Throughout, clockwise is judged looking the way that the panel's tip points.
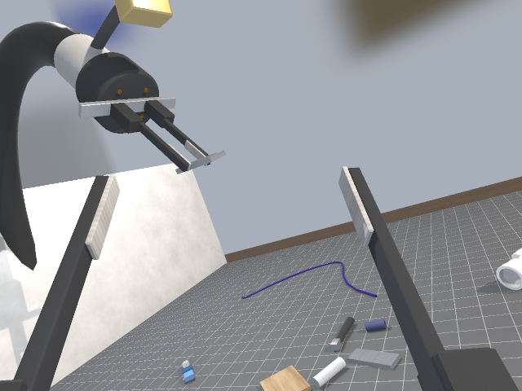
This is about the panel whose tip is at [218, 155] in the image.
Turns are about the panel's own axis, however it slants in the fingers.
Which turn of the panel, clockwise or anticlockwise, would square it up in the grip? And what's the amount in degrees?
Anticlockwise, 9°
